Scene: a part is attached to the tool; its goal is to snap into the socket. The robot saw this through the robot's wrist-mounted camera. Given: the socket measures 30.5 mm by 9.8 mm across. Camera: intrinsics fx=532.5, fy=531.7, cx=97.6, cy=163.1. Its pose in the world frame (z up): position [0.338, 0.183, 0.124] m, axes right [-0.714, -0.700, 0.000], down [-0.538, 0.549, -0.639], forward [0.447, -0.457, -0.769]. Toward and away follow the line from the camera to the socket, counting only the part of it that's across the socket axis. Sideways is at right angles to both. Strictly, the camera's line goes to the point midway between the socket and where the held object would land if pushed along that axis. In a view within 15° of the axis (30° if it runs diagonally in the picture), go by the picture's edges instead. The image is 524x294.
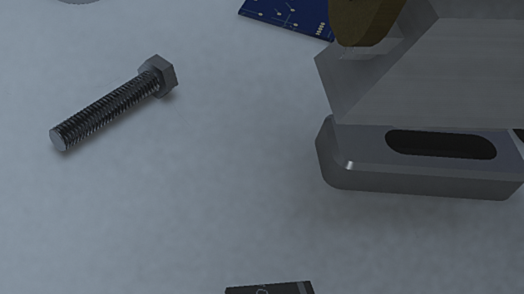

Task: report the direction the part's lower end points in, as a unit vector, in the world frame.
[0.00, 0.00, -1.00]
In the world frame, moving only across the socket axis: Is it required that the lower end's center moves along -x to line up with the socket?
yes
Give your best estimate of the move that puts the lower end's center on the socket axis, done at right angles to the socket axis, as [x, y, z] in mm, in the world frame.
[-2.1, -27.8, 0.0]
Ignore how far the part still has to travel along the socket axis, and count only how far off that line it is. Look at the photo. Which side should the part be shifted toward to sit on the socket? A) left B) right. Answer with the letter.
B
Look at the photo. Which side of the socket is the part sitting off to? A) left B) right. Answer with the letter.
A
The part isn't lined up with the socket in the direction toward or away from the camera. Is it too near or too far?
Too near
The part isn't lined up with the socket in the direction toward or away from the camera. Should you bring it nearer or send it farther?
Farther
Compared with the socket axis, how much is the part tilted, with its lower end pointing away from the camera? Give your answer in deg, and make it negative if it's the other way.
0
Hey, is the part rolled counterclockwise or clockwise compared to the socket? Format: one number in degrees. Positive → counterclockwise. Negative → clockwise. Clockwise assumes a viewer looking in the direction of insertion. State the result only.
3
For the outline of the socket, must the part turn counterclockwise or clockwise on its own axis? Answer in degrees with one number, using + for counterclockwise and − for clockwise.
-3
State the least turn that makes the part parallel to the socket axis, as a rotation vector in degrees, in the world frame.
[0, 0, 0]
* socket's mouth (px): (440, 144)
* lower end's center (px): (445, 117)
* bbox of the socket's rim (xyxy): [384, 129, 496, 160]
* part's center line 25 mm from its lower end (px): (512, 22)
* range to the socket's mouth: 18.1 cm
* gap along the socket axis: 29.4 mm
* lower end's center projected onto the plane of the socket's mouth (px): (389, 196)
